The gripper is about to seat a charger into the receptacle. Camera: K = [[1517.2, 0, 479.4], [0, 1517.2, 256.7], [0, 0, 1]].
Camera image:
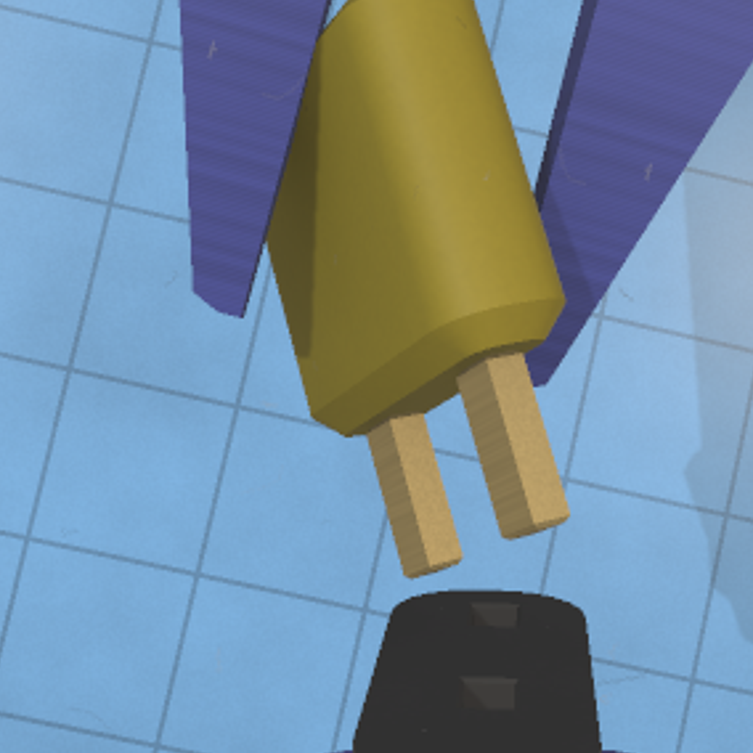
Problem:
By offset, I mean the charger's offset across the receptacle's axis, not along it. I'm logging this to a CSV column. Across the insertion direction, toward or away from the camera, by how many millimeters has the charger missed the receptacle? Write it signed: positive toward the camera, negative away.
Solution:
-6.6

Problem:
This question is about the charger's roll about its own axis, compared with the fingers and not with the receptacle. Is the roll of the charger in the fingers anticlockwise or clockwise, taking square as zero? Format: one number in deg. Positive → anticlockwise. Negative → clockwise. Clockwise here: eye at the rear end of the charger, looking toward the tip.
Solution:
+18

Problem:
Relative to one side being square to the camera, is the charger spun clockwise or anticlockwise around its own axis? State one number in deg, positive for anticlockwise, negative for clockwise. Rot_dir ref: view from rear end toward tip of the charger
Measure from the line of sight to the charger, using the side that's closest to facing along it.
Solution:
+29

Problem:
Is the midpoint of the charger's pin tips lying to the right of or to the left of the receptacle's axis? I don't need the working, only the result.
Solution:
Left

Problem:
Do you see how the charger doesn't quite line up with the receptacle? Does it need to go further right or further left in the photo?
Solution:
It needs to go further right.

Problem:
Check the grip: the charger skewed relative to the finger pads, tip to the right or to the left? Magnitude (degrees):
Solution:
Right, 29 degrees

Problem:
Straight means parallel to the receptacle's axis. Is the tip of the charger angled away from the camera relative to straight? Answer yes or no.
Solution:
no

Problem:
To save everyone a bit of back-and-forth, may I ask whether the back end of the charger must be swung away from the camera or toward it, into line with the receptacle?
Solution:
Toward

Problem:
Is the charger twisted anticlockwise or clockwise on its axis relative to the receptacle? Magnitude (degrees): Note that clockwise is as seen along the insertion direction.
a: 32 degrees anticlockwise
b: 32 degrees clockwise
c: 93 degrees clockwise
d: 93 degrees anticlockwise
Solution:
a

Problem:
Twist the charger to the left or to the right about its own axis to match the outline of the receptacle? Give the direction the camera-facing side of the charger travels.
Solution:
Left

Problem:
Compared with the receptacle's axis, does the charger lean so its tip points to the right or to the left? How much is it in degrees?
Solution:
Right, 17 degrees

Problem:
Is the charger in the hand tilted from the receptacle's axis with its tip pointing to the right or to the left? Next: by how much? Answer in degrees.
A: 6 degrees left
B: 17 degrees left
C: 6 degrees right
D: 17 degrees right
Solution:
D

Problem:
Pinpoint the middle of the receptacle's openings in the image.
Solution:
(491, 650)

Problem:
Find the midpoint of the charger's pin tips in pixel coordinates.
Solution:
(482, 552)

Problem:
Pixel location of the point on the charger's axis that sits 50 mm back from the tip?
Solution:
(351, 86)

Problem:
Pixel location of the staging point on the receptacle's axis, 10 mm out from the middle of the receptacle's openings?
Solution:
(493, 545)

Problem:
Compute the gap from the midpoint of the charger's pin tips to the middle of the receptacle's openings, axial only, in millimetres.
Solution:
7.5 mm

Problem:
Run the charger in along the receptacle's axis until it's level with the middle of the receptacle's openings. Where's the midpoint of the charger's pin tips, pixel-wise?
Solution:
(481, 628)

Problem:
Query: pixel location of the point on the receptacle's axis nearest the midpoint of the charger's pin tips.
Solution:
(493, 572)

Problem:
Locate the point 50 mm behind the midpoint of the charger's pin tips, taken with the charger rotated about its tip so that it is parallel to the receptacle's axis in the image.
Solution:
(493, 35)
